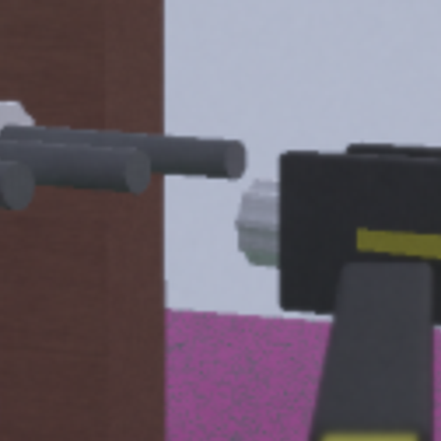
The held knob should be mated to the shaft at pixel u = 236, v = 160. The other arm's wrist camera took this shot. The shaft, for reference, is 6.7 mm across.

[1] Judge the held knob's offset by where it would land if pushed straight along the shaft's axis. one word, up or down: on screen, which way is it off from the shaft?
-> down
